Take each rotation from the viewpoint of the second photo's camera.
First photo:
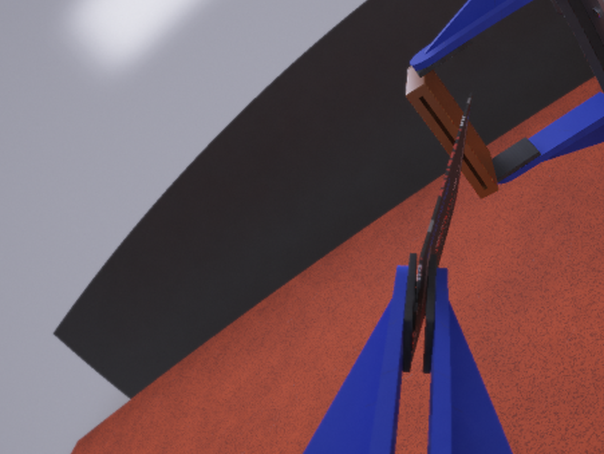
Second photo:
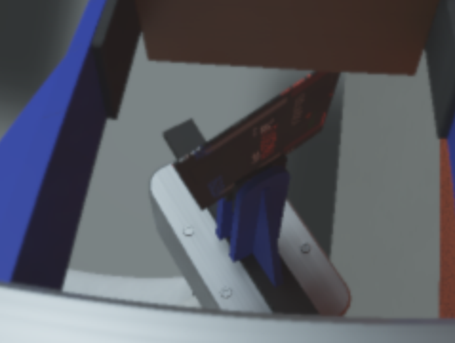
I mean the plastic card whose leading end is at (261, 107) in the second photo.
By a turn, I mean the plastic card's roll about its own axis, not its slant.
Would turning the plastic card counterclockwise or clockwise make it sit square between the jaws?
clockwise
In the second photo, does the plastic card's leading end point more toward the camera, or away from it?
toward
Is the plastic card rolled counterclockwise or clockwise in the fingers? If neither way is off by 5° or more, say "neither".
neither
